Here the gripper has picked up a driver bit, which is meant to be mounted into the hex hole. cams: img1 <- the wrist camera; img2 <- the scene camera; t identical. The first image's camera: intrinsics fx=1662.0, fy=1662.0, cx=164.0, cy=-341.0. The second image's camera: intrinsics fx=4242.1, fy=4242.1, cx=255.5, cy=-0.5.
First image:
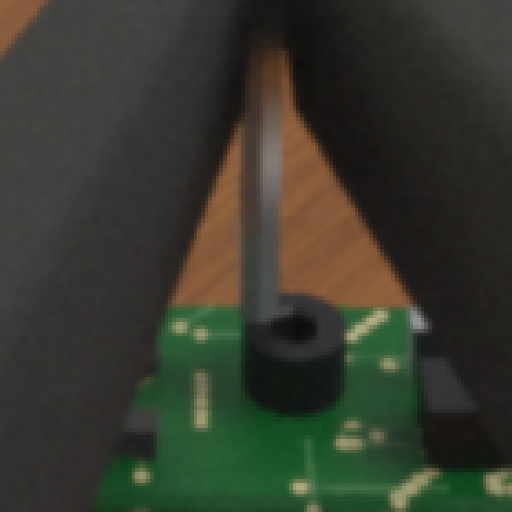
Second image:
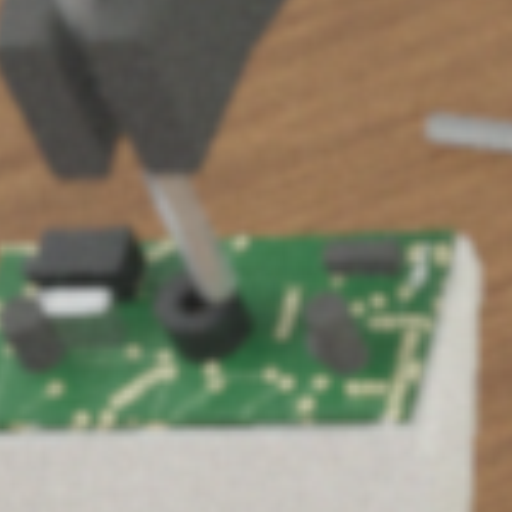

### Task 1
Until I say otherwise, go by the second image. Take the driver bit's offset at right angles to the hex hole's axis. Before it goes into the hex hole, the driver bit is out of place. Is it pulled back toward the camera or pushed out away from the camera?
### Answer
Pulled back
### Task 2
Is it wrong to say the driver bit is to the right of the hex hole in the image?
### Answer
No
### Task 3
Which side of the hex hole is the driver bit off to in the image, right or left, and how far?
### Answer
Right, 2.7 mm
